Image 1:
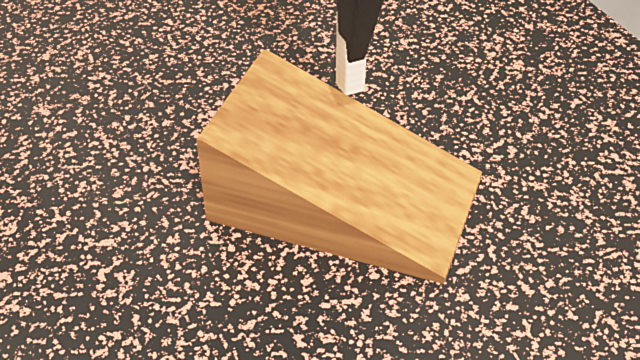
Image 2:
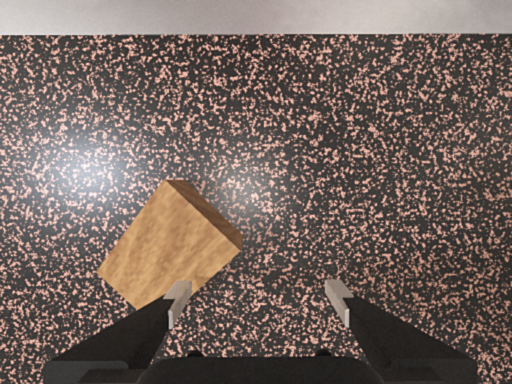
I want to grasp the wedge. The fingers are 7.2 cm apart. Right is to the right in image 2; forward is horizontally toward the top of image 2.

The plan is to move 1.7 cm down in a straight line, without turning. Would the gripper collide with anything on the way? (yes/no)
yes
